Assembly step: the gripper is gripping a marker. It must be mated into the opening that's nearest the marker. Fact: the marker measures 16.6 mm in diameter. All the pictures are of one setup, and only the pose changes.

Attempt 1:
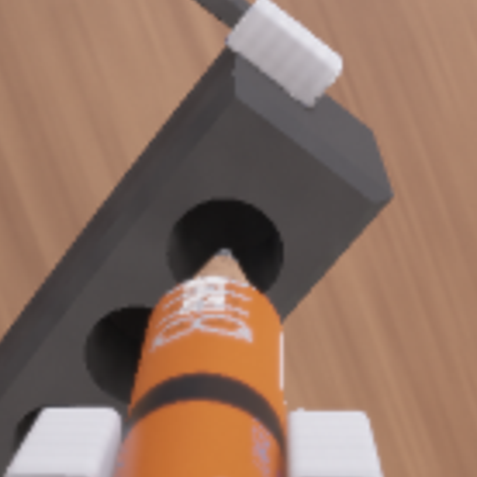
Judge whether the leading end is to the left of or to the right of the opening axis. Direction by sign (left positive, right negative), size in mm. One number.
0.1

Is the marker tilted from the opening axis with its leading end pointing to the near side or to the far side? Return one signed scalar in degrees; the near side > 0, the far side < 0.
0

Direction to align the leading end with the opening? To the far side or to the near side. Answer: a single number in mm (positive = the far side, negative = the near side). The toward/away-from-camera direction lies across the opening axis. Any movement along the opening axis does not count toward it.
0.0

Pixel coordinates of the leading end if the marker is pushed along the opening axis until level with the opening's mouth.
[224, 253]

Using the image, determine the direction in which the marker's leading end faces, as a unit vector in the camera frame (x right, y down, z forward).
[0.00, -0.46, 0.89]

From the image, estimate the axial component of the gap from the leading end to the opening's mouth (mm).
0.2 mm

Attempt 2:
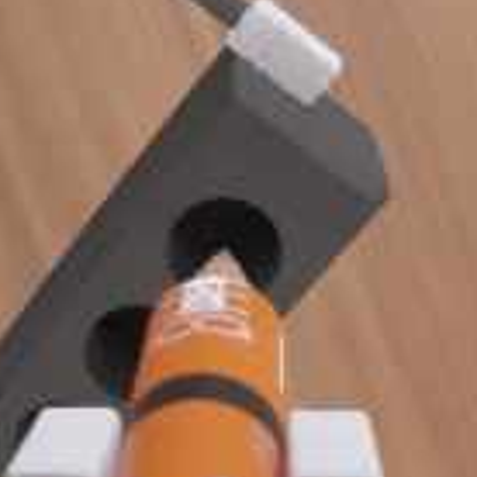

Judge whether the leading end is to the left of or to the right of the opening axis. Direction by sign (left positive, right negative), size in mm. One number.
0.0

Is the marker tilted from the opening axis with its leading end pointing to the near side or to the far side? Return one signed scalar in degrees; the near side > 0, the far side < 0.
0

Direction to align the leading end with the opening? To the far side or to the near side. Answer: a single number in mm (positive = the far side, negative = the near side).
0.0

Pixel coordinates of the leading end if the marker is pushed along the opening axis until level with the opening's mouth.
[224, 252]

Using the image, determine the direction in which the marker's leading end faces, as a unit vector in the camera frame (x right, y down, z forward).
[0.00, -0.46, 0.89]

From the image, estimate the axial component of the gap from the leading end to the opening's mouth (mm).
0.6 mm

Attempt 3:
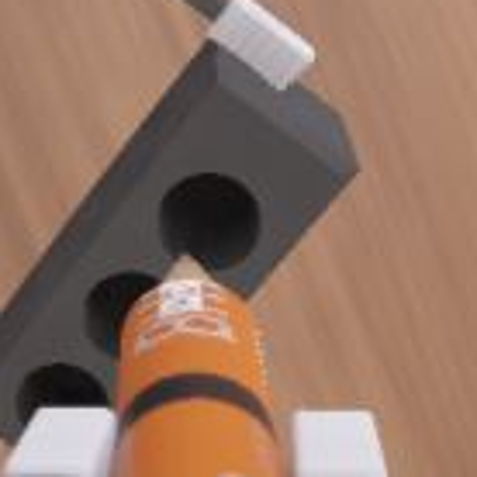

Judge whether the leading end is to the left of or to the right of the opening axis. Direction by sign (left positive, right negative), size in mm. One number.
3.0

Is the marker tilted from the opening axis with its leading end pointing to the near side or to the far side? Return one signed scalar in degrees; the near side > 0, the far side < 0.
-1

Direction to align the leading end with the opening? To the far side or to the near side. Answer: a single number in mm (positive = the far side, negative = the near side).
0.8

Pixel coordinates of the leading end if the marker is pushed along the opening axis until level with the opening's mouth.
[190, 216]

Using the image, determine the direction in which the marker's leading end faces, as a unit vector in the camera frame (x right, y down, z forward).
[-0.09, -0.45, 0.89]

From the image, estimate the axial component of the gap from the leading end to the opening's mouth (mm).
19.0 mm

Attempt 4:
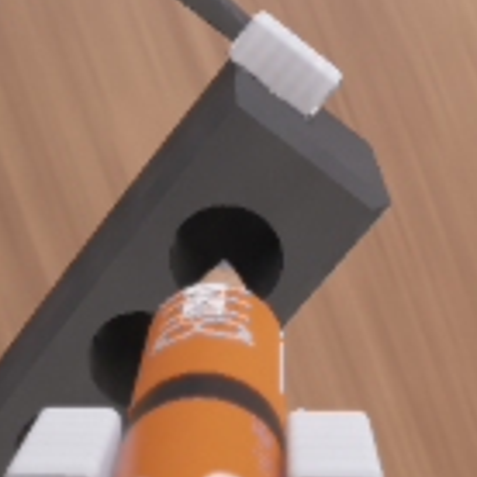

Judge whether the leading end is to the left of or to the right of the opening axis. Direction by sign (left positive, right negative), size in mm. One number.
0.2

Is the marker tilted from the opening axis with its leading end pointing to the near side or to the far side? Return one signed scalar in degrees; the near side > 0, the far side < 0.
0

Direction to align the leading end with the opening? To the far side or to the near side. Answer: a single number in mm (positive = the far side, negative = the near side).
0.0

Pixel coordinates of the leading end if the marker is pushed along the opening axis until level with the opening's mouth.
[225, 259]

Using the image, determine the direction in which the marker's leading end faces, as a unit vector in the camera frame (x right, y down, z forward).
[0.00, -0.43, 0.90]

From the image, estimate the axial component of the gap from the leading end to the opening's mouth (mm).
3.0 mm
